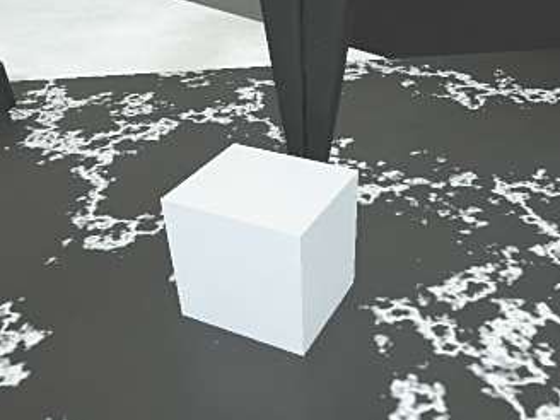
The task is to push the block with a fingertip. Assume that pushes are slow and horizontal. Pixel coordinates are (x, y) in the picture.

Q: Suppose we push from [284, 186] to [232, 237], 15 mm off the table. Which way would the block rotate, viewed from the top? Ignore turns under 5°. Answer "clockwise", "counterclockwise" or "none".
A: counterclockwise
